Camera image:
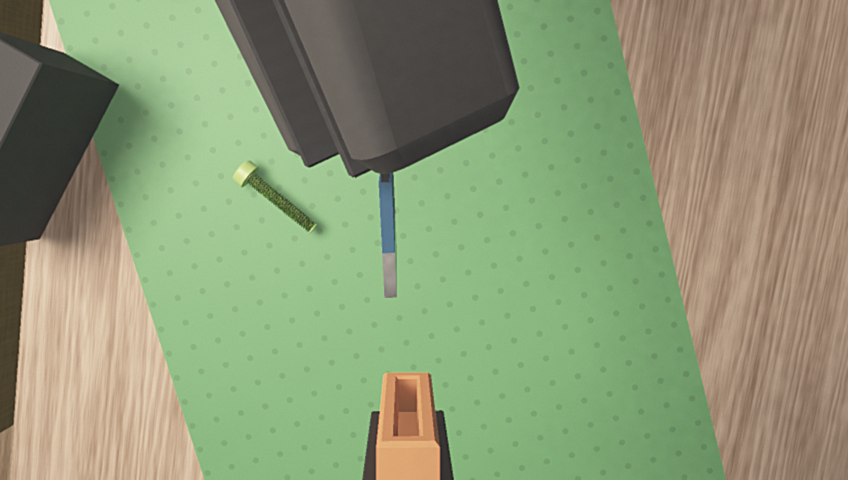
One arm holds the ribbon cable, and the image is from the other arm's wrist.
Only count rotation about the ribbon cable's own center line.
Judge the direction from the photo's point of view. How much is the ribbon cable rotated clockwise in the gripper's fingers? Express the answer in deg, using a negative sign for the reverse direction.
22
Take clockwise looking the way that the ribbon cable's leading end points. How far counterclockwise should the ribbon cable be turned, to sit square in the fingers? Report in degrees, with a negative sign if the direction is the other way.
22
